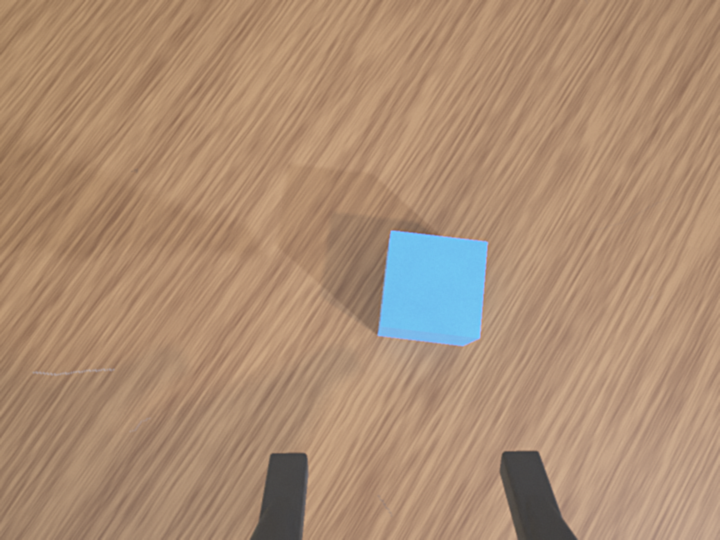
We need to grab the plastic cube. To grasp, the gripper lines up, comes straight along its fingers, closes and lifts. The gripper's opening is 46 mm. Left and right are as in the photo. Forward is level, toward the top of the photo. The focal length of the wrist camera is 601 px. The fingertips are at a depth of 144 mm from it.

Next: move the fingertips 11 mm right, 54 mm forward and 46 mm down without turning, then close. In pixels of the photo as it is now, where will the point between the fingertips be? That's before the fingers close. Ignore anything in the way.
(423, 276)

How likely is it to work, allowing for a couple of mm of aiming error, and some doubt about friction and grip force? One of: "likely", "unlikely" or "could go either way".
likely

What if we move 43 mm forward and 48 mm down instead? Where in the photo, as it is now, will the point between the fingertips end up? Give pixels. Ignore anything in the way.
(392, 309)
